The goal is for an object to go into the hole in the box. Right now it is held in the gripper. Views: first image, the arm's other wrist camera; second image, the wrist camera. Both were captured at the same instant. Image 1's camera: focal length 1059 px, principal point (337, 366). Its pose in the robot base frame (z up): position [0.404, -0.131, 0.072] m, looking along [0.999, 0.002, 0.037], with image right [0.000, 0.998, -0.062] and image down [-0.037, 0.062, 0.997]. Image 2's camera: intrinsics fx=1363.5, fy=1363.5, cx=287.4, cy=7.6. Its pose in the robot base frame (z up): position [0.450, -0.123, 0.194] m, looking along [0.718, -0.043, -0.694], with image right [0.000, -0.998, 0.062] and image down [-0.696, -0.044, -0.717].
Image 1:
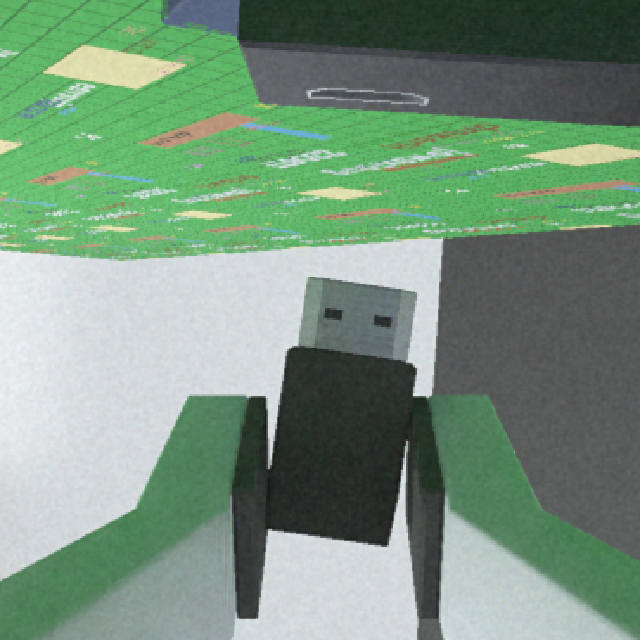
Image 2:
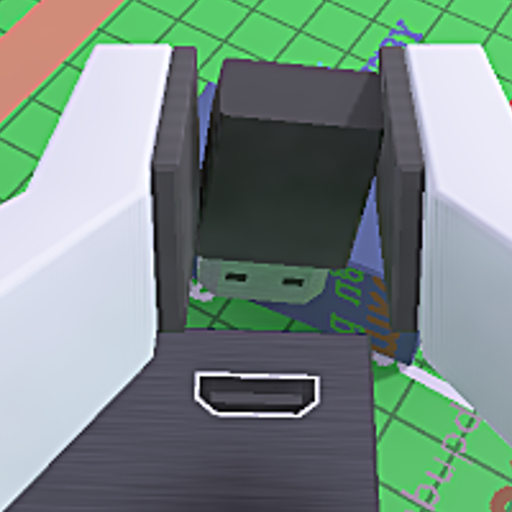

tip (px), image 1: (362, 284)
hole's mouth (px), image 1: (368, 95)
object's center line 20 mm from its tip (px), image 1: (339, 440)
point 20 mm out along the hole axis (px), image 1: (358, 255)
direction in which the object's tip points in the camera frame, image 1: [0.14, -0.99, -0.03]
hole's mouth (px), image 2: (257, 395)
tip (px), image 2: (259, 284)
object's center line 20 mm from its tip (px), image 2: (285, 171)
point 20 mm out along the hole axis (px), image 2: (265, 303)
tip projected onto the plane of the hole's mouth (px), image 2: (250, 395)
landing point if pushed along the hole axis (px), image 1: (374, 96)
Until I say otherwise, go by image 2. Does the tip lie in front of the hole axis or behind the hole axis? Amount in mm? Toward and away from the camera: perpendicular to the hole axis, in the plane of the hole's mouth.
0.1 mm in front
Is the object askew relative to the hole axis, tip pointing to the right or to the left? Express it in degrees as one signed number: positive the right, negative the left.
-5
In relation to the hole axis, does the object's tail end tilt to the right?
yes
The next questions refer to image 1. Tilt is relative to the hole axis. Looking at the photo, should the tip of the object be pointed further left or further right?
It should be pointed further left.
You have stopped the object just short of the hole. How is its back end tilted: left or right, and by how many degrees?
Left, 5°
